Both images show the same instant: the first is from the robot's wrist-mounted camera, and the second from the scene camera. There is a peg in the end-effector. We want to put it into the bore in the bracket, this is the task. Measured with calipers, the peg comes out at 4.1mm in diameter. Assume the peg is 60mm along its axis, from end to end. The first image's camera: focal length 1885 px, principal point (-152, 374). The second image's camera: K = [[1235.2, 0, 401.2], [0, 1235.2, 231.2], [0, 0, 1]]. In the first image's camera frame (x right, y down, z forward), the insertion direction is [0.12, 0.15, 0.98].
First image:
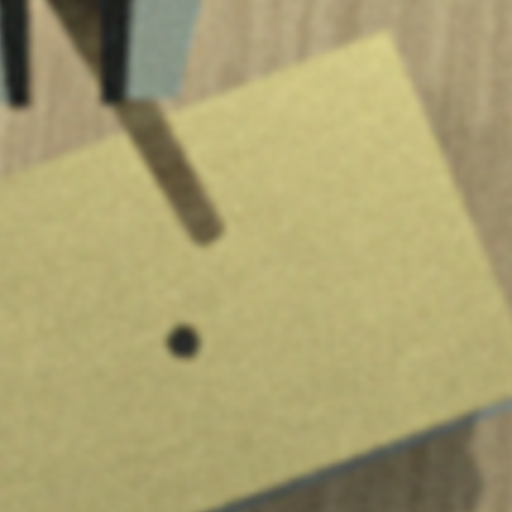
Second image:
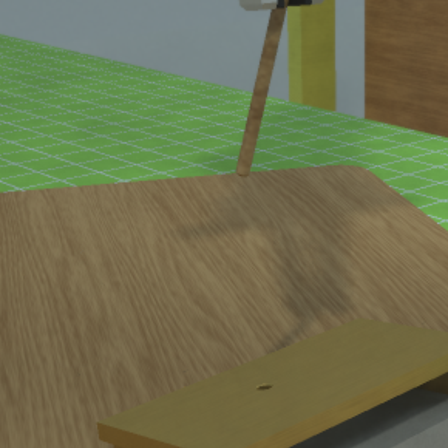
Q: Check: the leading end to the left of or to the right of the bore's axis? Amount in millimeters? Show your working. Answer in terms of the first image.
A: Leading end at (206, 230), bore at (184, 341)
Gap along the axis ≈ 64.3 mm
Pushed straight in, it lands at (175, 332)
Its miss has a component of 8.2 px to the left
Scale that way ≈ 7.09 px/mm
Offset = 8.2 / 7.09 = 1.2 mm
=> 1.2 mm left

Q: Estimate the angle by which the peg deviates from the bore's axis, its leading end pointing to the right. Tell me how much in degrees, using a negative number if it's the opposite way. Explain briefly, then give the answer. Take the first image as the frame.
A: Leading end at (206, 230)
30 mm back along its center line: (135, 106)
If it were straight, that would be at (228, 157)
The difference has a component of 90.7 px to the left
At about 10.69 px/mm, that's 90.7 / 10.69 = 8.5 mm
Its back end leans asin(8.5 / 30) = 16° that way, so its leading end points to the right
=> 16

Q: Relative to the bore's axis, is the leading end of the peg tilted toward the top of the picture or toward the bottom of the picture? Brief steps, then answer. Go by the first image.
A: Leading end at (206, 230)
30 mm back along its center line: (135, 106)
If it were straight, that would be at (228, 157)
The difference has a component of 59.0 px toward the top of the picture
At about 10.32 px/mm, that's 59.0 / 10.32 = 5.7 mm
Its back end leans asin(5.7 / 30) = 11° that way, so its leading end points toward the bottom of the picture
=> Down

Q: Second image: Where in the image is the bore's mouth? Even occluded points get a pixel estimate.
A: (264, 386)

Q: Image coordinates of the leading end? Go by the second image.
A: (241, 175)

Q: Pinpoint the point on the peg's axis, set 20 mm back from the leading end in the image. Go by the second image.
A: (256, 108)

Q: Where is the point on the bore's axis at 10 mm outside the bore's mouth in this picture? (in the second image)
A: (260, 355)

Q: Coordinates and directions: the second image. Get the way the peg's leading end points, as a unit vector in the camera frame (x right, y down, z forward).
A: [-0.24, 0.94, 0.24]

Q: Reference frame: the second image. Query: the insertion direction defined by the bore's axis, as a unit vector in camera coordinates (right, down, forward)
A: [0.10, 0.97, 0.21]

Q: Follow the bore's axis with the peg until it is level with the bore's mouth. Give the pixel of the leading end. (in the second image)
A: (269, 387)

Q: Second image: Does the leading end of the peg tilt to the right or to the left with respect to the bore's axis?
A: Left

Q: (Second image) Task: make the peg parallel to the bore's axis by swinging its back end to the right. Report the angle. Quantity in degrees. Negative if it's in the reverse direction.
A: -19
